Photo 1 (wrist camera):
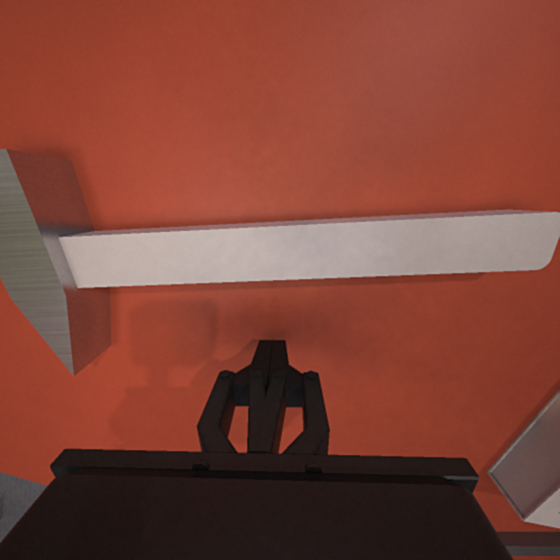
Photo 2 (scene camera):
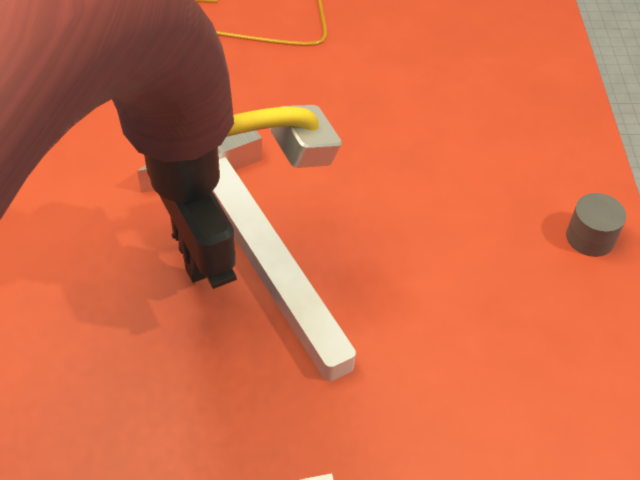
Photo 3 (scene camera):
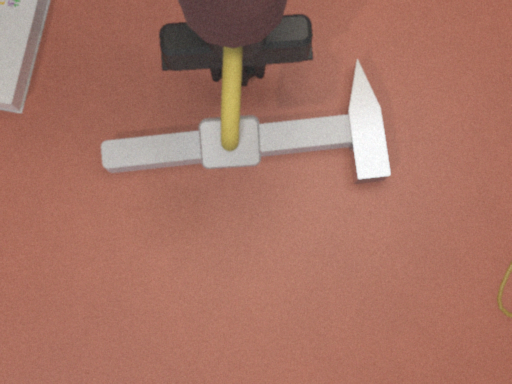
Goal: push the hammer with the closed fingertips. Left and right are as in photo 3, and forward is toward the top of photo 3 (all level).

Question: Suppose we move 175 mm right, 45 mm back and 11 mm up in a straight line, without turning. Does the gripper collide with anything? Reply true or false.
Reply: true
